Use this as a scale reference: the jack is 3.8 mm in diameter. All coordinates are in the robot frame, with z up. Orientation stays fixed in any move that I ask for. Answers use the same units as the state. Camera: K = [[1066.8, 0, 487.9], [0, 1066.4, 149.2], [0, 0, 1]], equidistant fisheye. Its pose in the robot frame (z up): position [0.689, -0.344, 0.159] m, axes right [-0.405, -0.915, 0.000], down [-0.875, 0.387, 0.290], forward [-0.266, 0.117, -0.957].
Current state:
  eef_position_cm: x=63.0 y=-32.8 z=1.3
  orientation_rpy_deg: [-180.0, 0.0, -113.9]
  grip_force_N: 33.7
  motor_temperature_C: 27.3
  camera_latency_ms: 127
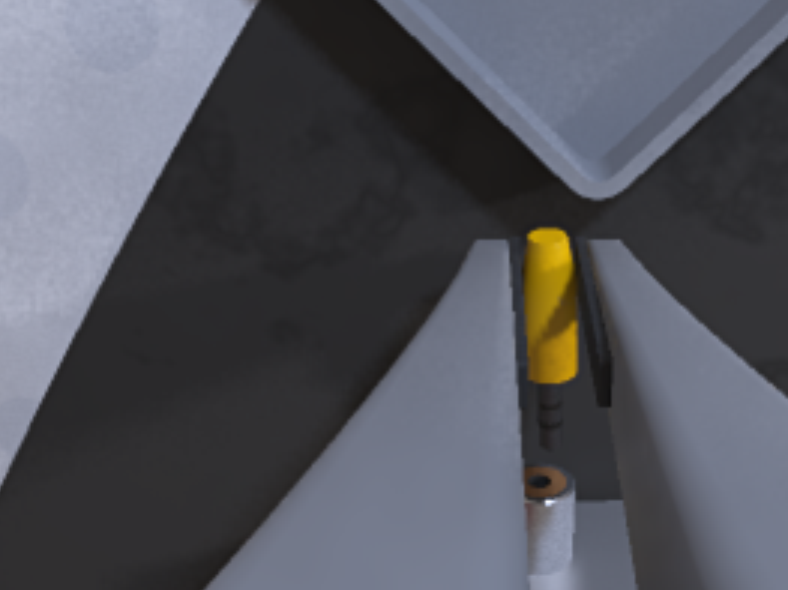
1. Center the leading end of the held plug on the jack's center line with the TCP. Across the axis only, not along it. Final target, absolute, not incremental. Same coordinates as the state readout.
x=63.1 y=-32.7 z=1.2
